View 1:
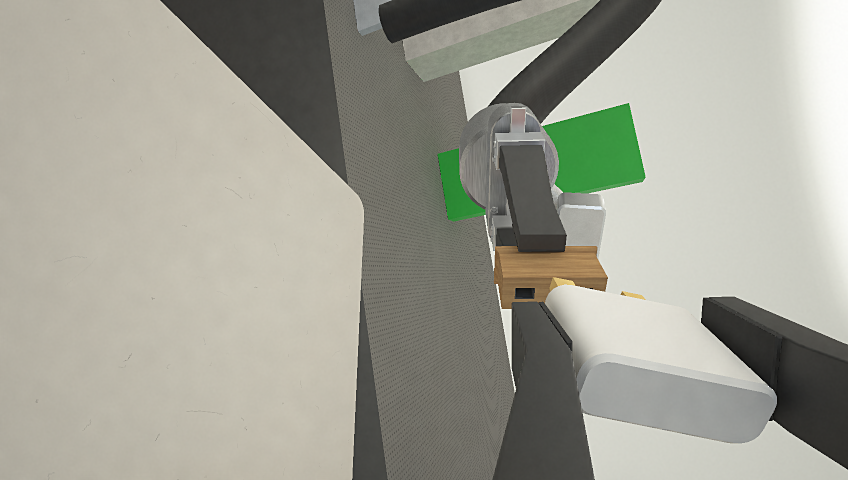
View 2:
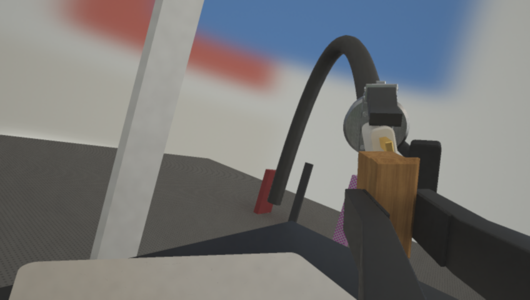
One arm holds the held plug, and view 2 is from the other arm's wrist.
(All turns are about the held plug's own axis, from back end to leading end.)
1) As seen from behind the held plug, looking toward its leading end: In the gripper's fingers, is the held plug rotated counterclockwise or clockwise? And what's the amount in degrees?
Clockwise, 13.3°

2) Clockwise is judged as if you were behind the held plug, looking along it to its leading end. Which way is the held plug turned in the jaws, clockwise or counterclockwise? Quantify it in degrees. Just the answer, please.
Clockwise, 13.3°
